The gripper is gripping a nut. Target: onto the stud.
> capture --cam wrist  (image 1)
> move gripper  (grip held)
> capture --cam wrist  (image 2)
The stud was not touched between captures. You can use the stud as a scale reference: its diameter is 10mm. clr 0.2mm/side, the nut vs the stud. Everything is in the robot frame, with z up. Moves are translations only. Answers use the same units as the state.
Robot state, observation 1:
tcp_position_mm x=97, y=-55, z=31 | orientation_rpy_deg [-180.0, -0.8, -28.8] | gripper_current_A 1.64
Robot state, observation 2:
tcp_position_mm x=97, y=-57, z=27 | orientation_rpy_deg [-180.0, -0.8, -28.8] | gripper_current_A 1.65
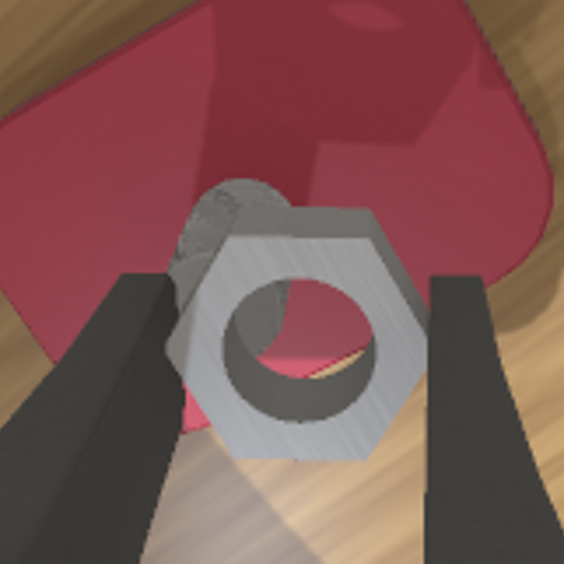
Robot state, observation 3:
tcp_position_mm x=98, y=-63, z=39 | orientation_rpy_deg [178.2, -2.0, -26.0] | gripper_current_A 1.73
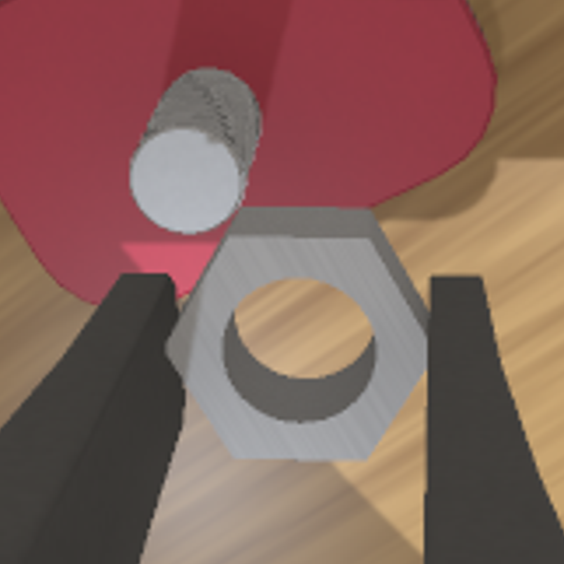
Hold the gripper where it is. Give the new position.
x=98, y=-63, z=39
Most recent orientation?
[178.2, -2.0, -26.0]
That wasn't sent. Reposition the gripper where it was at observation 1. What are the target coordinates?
x=97, y=-55, z=31
